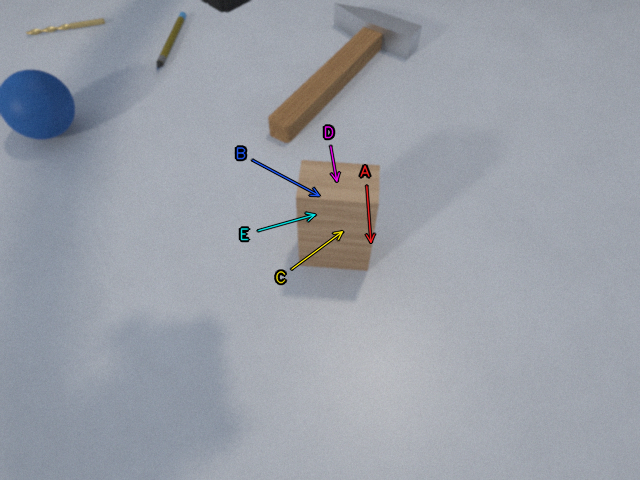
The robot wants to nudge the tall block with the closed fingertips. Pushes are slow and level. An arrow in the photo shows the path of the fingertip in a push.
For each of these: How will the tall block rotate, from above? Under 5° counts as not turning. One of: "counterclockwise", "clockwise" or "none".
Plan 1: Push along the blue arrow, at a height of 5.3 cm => none
